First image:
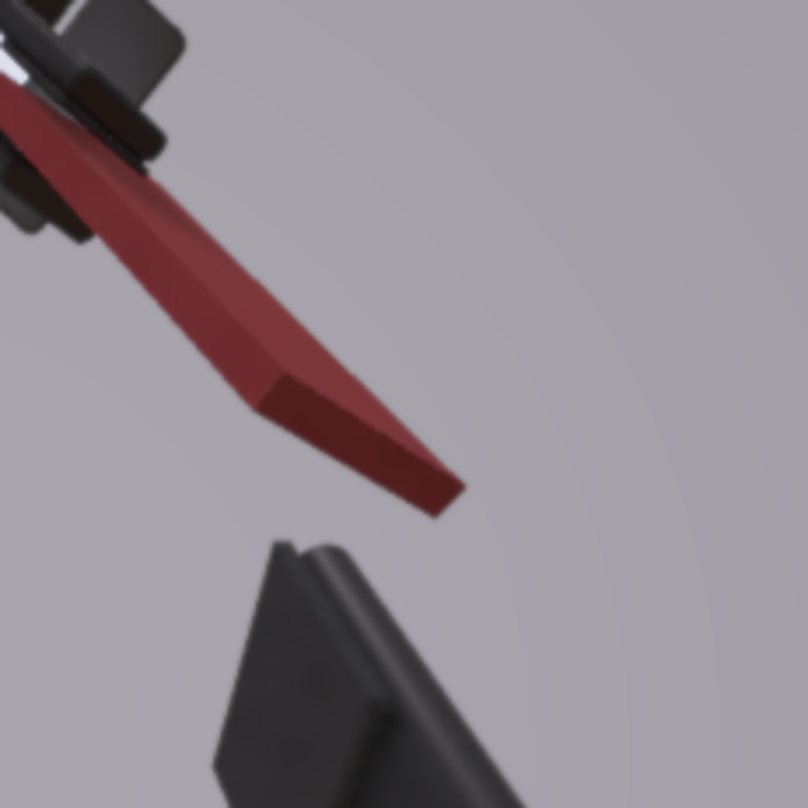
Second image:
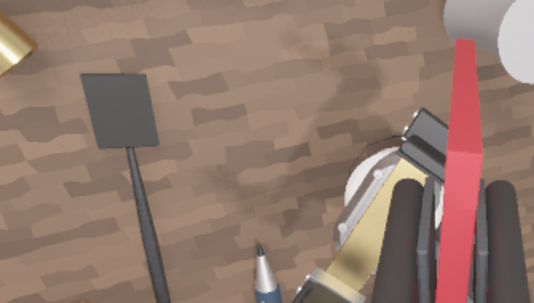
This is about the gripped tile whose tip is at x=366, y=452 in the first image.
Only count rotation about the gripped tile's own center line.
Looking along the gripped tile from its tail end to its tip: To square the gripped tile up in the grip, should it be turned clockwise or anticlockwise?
Anticlockwise
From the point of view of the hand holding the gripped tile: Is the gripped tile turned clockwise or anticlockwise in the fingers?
Clockwise
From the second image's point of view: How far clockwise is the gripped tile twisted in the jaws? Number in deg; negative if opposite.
4
